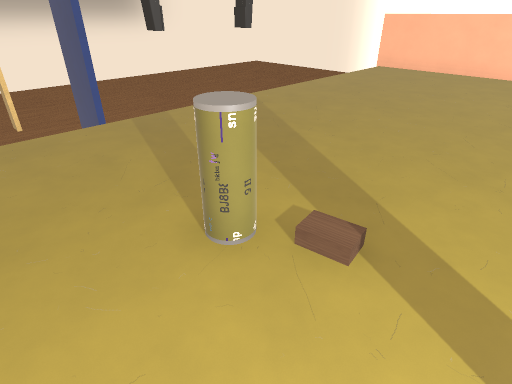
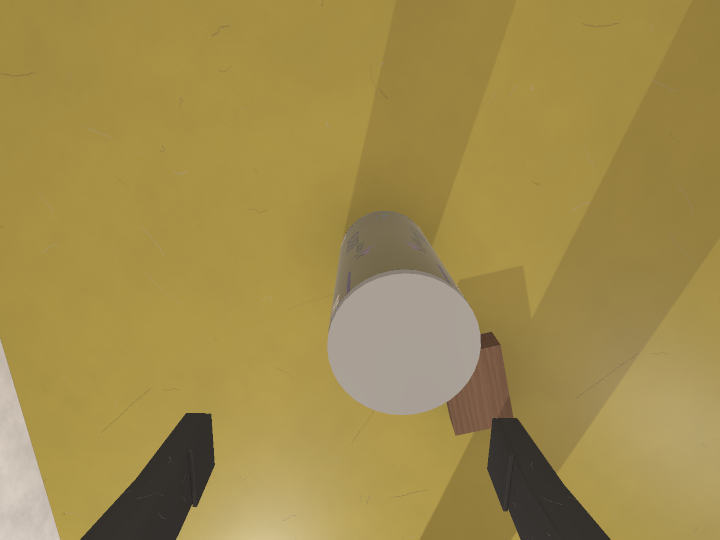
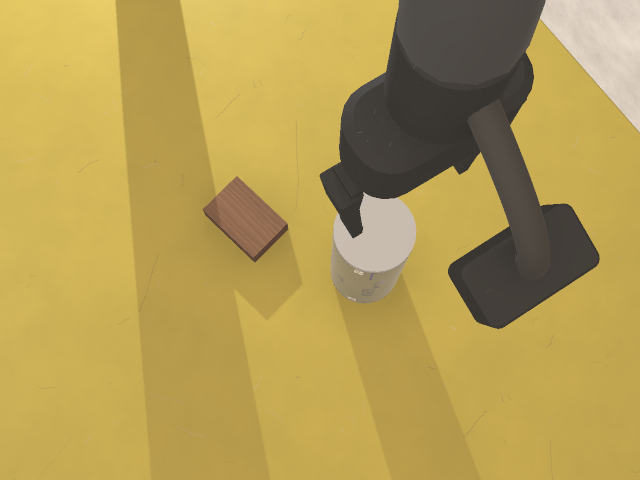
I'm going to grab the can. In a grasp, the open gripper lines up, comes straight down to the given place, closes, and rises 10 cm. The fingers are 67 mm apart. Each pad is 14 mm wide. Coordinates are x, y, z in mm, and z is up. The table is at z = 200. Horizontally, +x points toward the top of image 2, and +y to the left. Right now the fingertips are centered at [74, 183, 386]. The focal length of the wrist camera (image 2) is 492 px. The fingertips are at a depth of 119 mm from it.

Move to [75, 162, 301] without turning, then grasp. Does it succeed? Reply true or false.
true
